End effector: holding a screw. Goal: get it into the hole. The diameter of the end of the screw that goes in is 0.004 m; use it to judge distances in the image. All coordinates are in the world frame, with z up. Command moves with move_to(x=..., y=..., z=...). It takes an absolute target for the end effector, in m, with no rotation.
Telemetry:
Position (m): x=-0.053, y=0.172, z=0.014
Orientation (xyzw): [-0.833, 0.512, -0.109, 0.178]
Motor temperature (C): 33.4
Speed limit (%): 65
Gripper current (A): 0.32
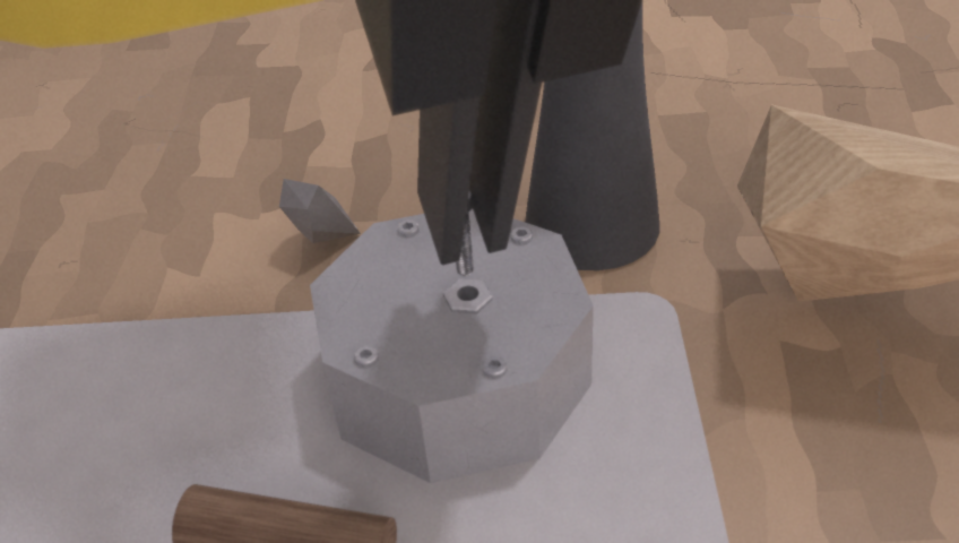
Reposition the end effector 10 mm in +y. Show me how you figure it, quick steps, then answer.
Now at x=-0.053, y=0.172, z=0.014
Move by x=0.000, y=0.010, z=0.000
x: -0.053 + 0.000 = -0.053
y: 0.172 + 0.010 = 0.182
z: 0.014 + 0.000 = 0.014
So: move_to(x=-0.053, y=0.182, z=0.014)
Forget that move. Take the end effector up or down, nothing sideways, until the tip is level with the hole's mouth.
move_to(x=-0.053, y=0.172, z=0.007)
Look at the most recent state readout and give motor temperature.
33.4 C
